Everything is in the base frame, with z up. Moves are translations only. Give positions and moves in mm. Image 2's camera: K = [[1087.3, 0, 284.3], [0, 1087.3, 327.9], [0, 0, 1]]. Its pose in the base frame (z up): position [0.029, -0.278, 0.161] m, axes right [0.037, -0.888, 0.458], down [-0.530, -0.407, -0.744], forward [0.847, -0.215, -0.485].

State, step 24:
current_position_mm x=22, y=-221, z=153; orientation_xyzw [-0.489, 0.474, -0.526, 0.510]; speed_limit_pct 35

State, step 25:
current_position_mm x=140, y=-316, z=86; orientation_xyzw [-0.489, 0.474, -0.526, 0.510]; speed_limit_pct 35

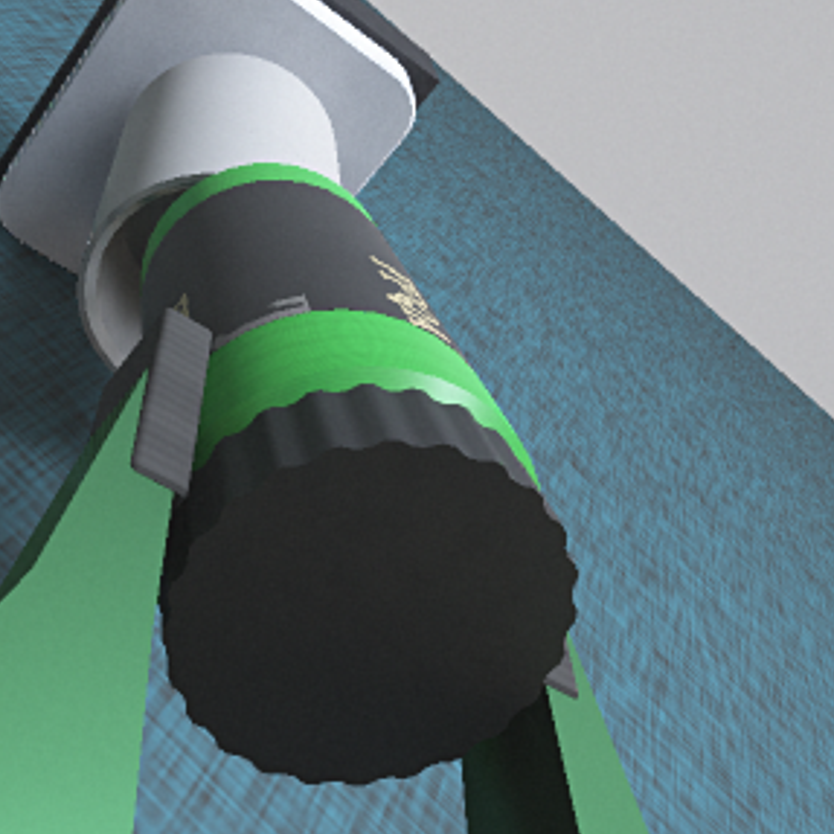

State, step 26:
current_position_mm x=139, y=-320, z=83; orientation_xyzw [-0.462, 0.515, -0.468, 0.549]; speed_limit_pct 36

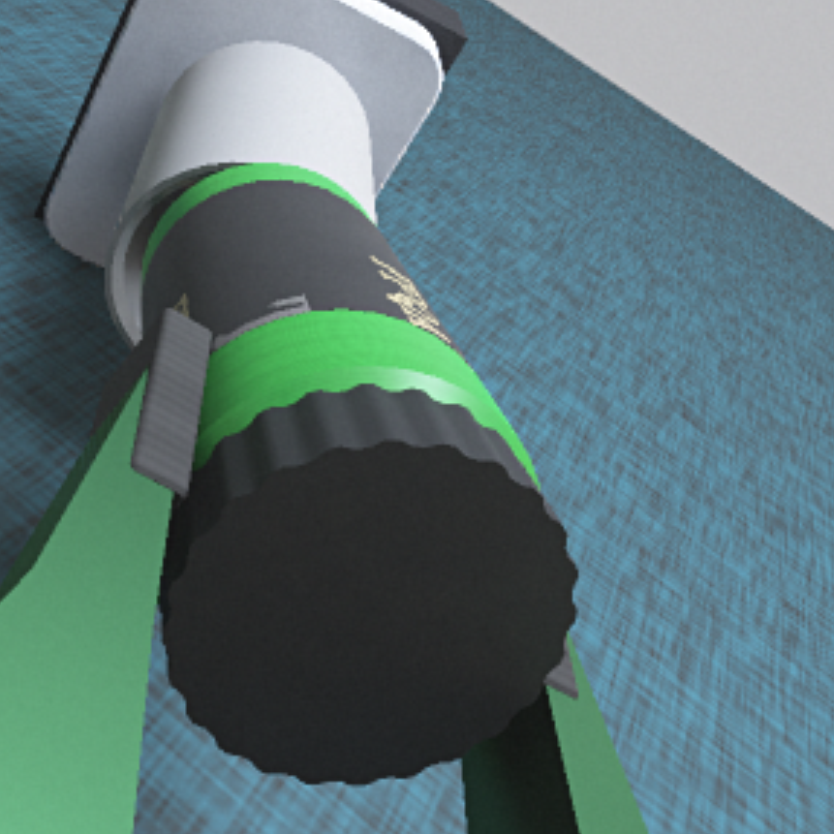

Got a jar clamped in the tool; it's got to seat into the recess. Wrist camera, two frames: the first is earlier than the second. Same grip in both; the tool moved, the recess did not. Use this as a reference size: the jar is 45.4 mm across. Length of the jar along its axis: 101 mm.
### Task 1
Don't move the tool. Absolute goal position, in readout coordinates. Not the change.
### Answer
x=139, y=-320, z=83
